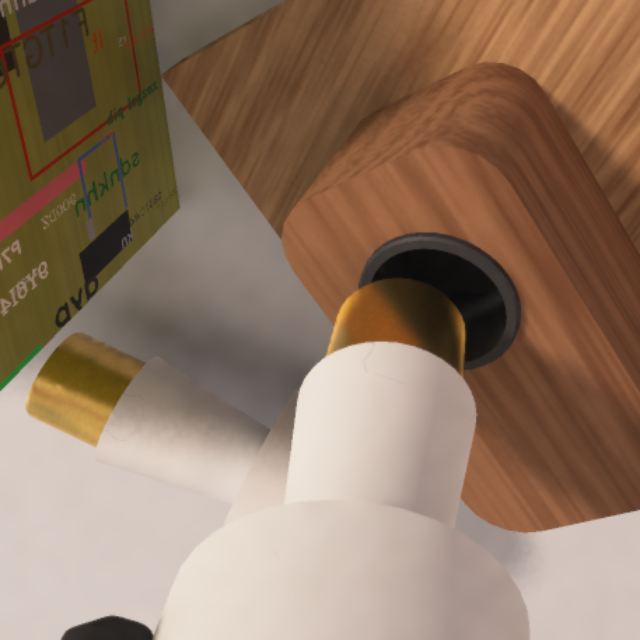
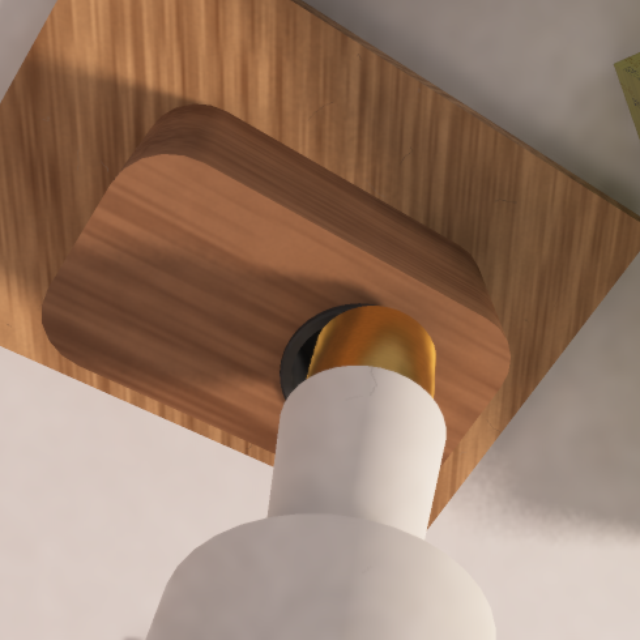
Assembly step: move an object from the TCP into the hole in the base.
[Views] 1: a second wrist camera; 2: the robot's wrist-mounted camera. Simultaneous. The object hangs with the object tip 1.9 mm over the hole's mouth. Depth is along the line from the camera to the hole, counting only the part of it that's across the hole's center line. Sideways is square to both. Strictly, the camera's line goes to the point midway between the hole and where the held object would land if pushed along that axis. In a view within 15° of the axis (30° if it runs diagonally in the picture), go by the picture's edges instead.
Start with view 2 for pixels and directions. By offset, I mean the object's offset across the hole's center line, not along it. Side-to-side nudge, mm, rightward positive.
-3 mm
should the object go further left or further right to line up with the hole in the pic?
further left
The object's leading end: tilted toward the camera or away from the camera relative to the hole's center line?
toward
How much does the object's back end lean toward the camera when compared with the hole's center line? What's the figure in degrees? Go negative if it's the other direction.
-6
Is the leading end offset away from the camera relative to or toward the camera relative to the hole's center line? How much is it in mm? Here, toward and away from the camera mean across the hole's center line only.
toward, 5 mm
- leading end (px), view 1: [401, 329]
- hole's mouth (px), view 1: [436, 308]
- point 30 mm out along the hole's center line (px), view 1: [365, 474]
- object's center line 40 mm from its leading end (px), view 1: [359, 576]
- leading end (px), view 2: [376, 353]
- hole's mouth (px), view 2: [356, 375]
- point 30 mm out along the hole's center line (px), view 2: [364, 510]
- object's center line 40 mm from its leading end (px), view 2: [336, 584]
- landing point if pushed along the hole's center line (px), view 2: [375, 346]
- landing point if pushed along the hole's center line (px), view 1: [405, 320]
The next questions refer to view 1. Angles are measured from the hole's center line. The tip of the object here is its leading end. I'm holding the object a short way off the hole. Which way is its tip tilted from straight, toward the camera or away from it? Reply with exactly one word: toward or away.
away
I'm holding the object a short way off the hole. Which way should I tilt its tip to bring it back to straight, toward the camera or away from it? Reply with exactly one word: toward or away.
toward
